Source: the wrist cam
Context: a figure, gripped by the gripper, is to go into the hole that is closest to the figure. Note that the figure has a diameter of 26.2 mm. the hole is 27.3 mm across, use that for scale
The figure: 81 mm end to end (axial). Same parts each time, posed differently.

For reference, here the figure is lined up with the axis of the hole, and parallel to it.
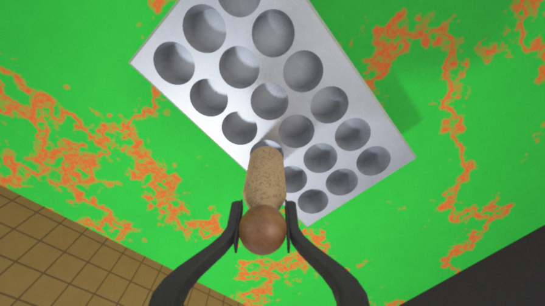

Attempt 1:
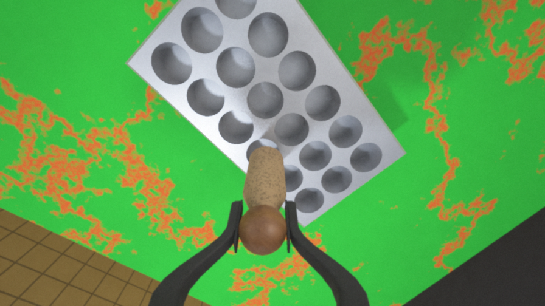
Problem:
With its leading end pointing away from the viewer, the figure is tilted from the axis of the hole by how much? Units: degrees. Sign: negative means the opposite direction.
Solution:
-4

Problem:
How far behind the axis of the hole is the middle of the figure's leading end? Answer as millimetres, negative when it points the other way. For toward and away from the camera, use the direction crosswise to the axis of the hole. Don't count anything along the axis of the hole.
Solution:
0.5
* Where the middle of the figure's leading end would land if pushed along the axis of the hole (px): (265, 155)
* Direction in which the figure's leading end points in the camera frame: [0.00, -0.44, 0.90]

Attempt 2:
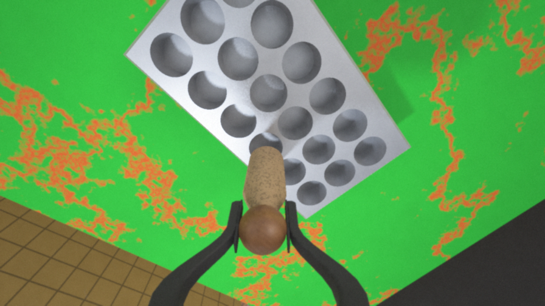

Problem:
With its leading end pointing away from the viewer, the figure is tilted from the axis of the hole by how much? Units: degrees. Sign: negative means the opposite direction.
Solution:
0

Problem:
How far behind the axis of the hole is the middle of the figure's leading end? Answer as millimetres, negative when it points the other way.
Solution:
5.0
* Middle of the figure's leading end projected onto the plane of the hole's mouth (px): (265, 154)
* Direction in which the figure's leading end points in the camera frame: [0.00, -0.44, 0.90]

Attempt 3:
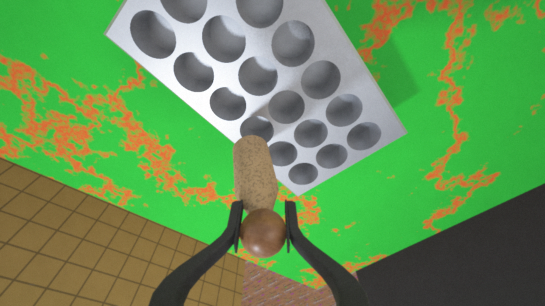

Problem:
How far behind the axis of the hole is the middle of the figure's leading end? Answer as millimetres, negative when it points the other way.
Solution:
4.2
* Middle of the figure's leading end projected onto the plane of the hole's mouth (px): (252, 135)
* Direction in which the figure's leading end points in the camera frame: [-0.17, -0.60, 0.78]

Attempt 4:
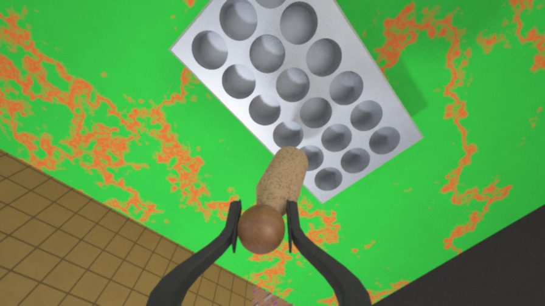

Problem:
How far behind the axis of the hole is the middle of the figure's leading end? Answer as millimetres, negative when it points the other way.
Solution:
6.4
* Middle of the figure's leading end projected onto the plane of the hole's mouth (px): (288, 142)
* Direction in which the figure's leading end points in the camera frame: [0.28, -0.43, 0.86]

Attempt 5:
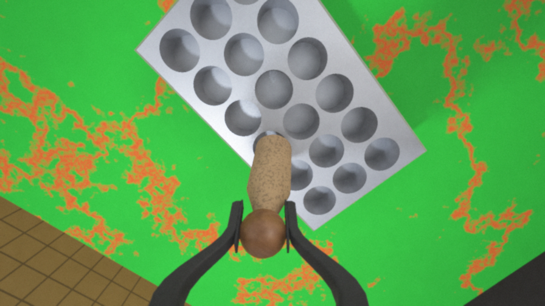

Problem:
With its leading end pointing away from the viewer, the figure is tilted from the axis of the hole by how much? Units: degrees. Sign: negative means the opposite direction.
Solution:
-20

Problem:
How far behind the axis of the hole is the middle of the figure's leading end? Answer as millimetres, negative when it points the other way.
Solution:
-1.5
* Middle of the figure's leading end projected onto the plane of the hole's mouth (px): (273, 146)
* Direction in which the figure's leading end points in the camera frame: [0.08, -0.61, 0.79]

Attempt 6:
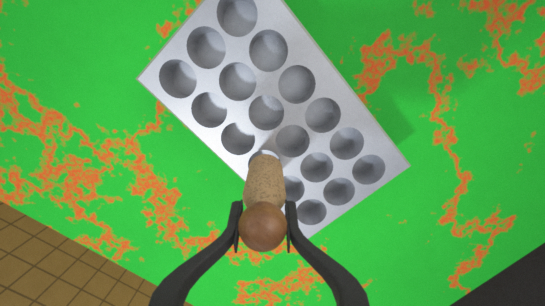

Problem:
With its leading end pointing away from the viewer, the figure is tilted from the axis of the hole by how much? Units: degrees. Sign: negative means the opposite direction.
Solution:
1

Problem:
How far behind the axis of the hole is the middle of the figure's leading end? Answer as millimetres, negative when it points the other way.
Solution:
-1.7
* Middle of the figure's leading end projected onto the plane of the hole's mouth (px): (266, 163)
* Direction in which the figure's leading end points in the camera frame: [-0.01, -0.32, 0.95]

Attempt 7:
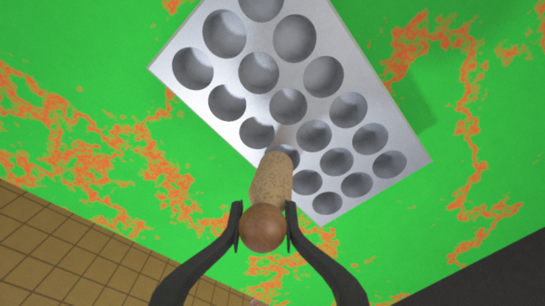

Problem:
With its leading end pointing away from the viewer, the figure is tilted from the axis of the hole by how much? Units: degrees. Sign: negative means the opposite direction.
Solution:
7

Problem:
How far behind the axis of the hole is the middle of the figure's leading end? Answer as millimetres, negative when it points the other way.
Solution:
0.3
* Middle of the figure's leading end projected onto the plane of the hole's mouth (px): (276, 160)
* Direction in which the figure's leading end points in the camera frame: [0.11, -0.37, 0.92]
